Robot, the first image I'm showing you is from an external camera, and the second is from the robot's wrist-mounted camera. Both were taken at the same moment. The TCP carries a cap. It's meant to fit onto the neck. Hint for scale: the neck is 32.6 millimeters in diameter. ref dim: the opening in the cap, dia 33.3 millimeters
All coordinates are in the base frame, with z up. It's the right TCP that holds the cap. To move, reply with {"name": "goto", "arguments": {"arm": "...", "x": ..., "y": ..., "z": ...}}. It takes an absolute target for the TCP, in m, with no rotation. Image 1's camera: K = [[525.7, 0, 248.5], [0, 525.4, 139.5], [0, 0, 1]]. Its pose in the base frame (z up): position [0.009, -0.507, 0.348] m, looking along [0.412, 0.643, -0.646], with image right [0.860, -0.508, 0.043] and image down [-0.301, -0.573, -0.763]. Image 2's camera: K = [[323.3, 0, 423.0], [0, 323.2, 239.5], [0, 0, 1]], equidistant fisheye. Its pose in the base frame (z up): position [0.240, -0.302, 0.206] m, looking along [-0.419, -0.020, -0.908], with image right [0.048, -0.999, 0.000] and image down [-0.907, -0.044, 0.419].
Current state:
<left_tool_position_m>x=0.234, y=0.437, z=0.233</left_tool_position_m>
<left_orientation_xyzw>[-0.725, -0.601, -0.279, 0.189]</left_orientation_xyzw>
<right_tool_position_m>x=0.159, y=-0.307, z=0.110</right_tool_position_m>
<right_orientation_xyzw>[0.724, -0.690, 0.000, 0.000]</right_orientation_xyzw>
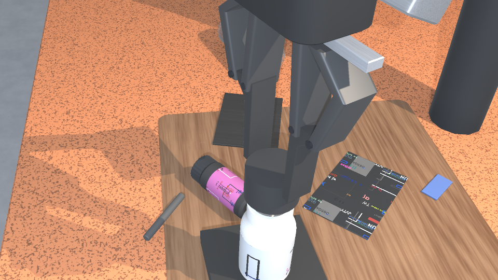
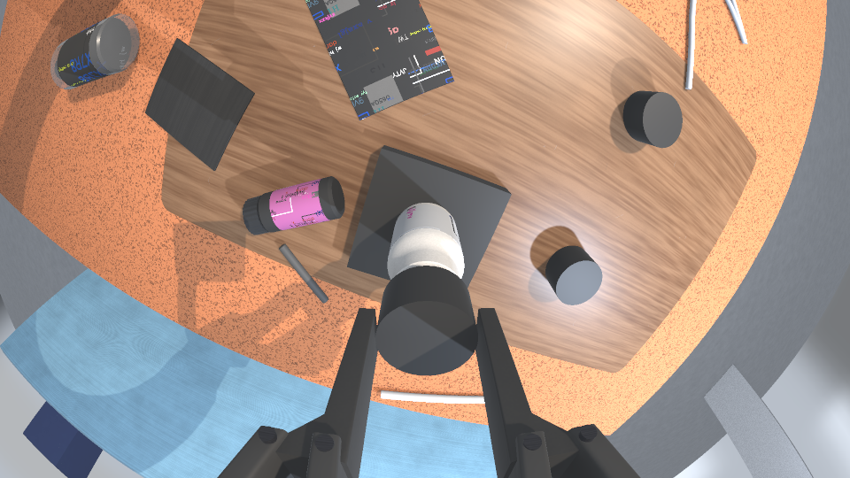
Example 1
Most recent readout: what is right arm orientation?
[0.724, -0.690, 0.000, 0.000]
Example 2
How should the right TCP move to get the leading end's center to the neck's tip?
{"name": "goto", "arguments": {"arm": "right", "x": 0.159, "y": -0.307, "z": 0.102}}
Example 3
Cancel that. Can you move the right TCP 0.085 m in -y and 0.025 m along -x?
{"name": "goto", "arguments": {"arm": "right", "x": 0.134, "y": -0.392, "z": 0.110}}
